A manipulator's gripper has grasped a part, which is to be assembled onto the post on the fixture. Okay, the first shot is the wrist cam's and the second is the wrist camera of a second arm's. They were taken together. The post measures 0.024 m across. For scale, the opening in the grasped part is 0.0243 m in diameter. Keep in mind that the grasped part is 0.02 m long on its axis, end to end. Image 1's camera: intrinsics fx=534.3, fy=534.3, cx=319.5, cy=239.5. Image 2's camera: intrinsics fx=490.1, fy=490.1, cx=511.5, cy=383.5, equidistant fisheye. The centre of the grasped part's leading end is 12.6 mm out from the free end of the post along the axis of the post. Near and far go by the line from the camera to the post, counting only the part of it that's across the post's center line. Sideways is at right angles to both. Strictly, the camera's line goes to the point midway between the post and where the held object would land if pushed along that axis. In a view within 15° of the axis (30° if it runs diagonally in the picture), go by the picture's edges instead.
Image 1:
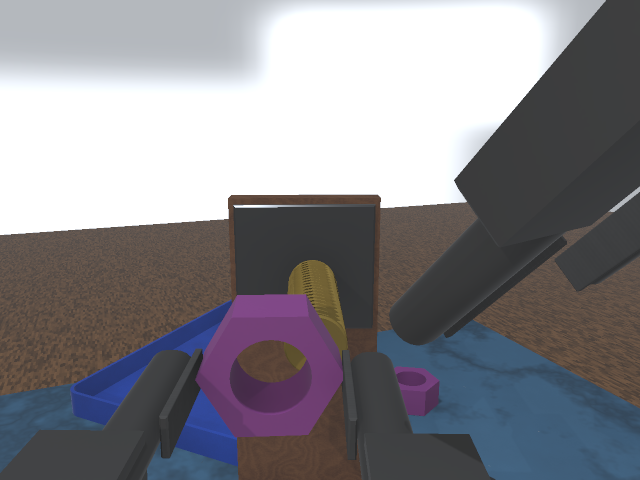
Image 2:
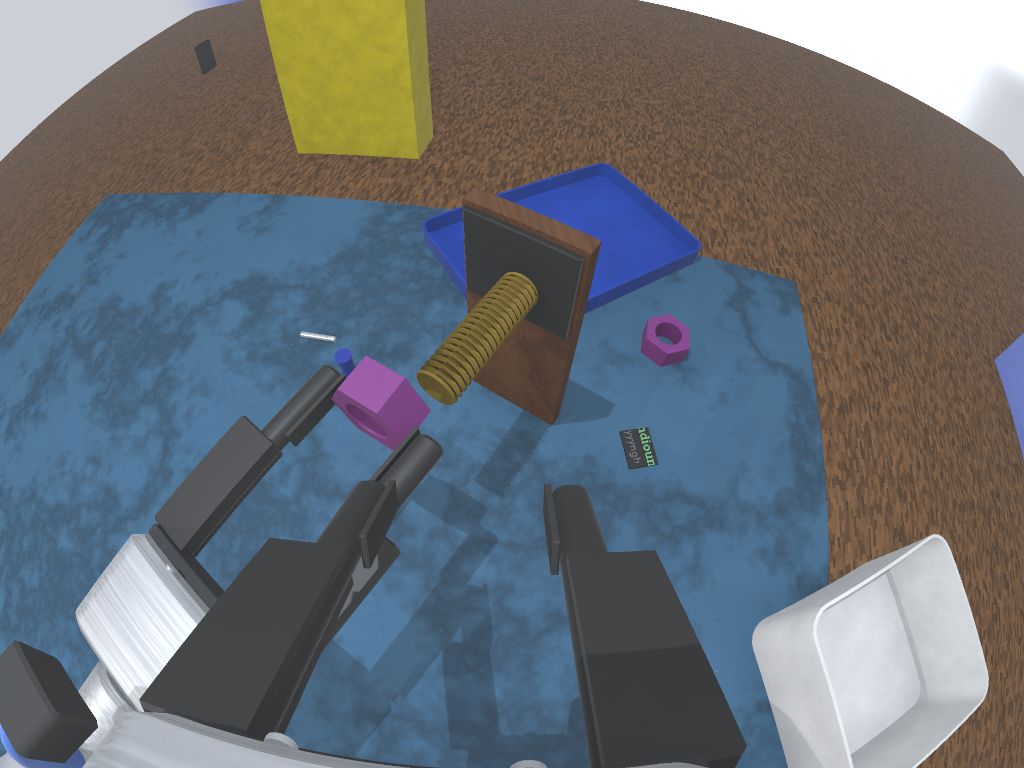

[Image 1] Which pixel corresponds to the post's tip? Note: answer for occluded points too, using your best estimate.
(315, 346)

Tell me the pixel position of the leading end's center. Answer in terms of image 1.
(272, 349)

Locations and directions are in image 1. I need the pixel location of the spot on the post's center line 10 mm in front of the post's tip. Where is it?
(316, 358)

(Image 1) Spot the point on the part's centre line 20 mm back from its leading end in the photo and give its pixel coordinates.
(271, 377)

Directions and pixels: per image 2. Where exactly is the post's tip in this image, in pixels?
(434, 389)

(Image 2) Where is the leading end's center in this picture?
(392, 388)

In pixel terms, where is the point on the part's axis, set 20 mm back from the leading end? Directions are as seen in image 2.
(366, 420)

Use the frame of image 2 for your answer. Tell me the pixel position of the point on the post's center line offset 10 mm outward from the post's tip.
(421, 404)

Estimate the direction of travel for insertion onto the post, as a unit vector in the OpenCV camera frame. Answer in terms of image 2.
[0.54, -0.71, 0.45]

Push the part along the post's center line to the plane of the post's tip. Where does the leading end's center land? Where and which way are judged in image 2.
(409, 369)

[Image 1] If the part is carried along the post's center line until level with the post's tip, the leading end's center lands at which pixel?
(274, 334)

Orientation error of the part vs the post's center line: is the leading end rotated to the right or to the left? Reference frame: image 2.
left

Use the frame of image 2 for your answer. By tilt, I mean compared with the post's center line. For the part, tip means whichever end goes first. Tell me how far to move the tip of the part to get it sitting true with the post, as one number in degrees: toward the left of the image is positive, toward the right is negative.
-2°

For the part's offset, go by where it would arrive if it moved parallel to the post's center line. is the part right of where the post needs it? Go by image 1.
no
